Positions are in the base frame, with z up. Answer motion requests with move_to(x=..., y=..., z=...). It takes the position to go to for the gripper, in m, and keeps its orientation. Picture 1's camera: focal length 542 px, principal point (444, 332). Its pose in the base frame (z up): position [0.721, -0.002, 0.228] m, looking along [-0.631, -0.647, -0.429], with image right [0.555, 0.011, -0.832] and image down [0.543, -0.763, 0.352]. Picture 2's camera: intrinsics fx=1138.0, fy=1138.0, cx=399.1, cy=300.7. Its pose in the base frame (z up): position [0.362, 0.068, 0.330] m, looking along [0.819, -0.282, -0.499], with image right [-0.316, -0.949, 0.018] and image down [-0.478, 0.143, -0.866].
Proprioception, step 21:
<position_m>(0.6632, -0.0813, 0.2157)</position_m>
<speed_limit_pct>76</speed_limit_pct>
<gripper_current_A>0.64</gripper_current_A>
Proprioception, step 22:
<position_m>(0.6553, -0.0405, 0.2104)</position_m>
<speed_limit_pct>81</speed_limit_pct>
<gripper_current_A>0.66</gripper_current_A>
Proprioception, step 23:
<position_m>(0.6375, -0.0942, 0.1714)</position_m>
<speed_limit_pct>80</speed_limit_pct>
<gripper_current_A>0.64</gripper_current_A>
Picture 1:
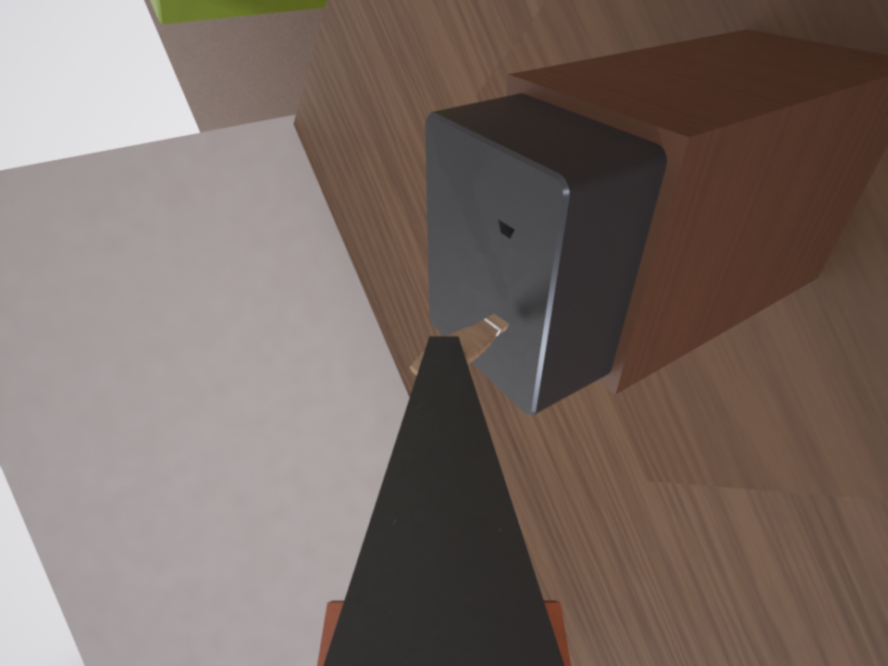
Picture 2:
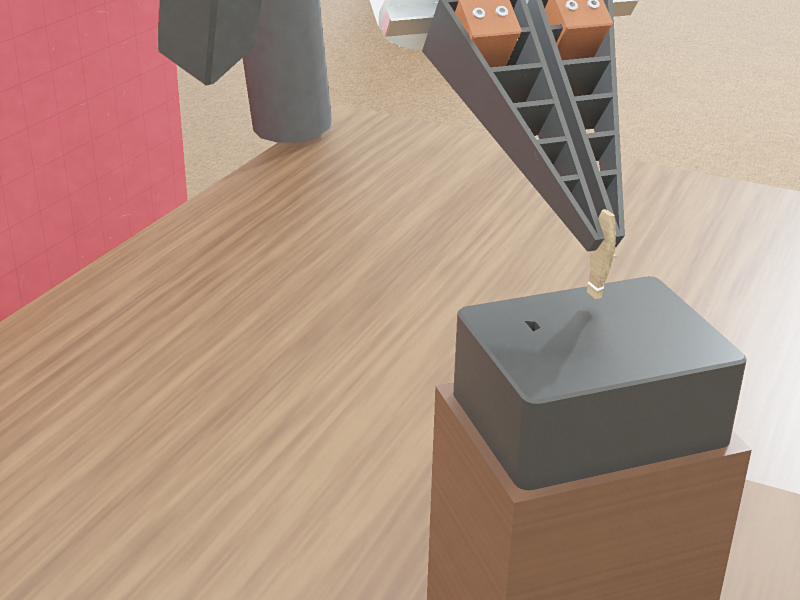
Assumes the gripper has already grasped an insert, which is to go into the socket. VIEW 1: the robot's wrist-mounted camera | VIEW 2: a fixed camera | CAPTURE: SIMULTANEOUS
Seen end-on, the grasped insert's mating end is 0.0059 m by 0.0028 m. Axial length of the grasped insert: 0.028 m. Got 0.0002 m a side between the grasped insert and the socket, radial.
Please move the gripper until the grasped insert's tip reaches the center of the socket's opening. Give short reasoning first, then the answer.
Now at (0.6375, -0.0942, 0.1714)
Move by (-0.0059, 0.0237, -0.0035)
x: 0.6375 - 0.0059 = 0.6316
y: -0.0942 + 0.0237 = -0.0705
z: 0.1714 - 0.0035 = 0.1679
Final answer: move_to(x=0.6316, y=-0.0705, z=0.1679)

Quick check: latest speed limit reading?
80%

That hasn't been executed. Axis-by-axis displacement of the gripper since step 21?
(-0.0257, -0.0129, -0.0443)

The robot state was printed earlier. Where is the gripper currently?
(0.6375, -0.0942, 0.1714)
